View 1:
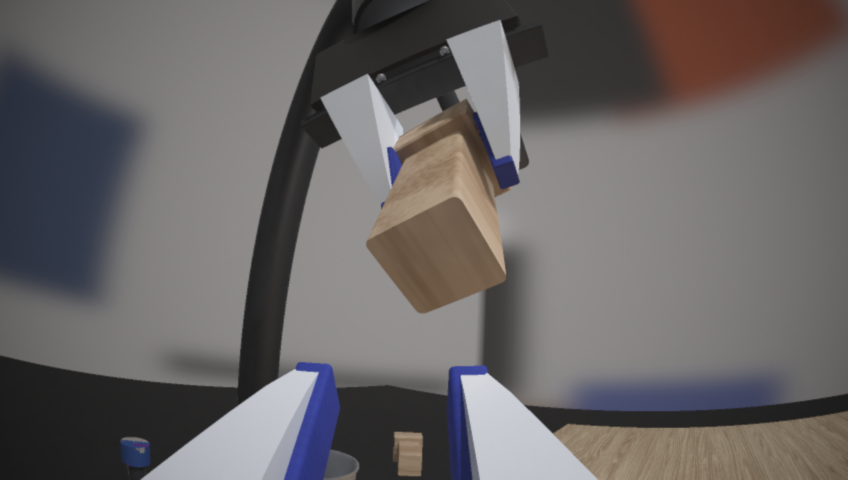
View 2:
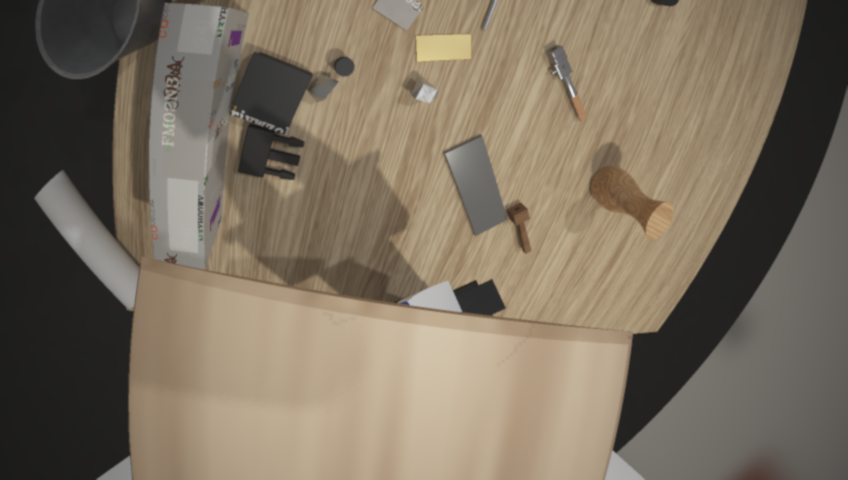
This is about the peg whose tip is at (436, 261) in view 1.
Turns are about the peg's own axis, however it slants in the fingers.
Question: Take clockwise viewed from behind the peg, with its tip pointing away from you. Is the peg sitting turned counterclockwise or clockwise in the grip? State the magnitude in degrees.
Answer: clockwise, 8 deg
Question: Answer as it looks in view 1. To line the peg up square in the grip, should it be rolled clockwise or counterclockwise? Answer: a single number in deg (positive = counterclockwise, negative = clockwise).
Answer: -8
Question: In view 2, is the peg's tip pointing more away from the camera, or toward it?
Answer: away
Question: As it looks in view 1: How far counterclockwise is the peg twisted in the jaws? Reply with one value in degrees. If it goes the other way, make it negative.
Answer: 8
